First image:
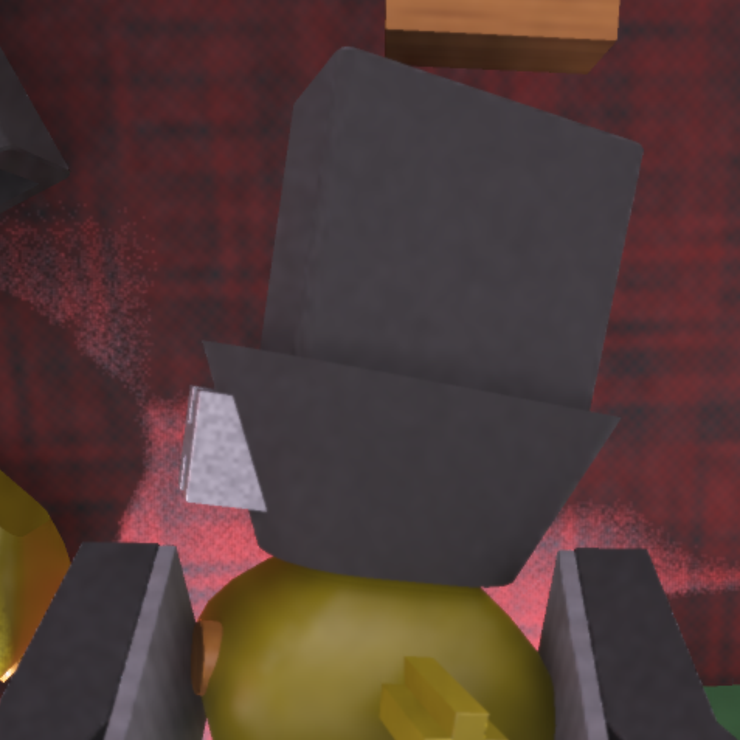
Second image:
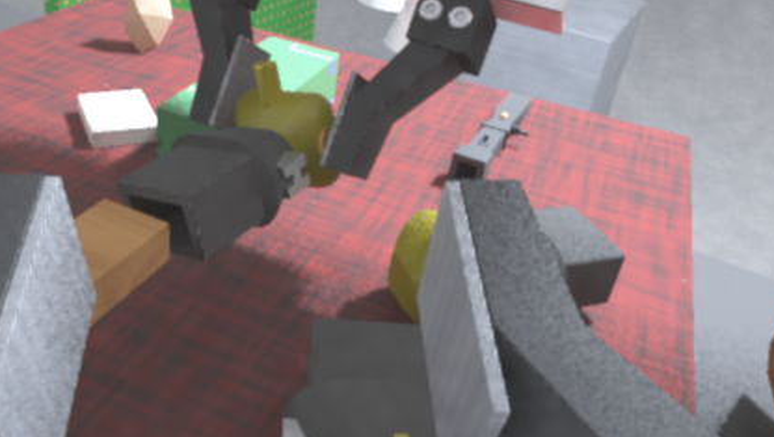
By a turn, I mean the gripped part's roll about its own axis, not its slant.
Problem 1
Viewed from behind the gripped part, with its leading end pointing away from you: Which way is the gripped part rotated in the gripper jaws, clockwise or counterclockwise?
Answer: Clockwise
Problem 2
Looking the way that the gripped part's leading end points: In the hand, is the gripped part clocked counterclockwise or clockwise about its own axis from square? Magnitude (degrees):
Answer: 18° clockwise
